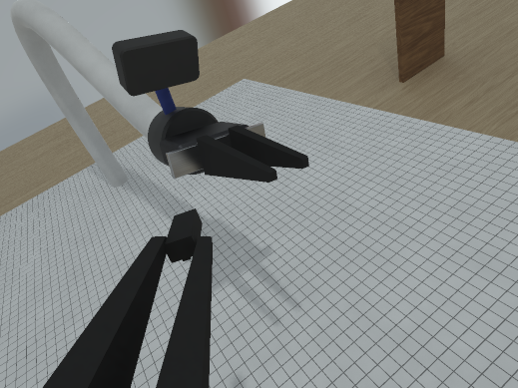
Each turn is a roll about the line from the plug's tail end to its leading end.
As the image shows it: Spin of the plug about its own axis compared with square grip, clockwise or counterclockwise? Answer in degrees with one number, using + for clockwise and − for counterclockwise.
-19.6
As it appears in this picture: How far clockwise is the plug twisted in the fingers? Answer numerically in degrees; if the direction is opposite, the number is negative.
-19.6
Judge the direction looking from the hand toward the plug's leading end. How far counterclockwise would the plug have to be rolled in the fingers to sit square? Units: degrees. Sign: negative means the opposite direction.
-19.6
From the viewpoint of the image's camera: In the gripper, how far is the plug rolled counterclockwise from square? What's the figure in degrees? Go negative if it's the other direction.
+19.6
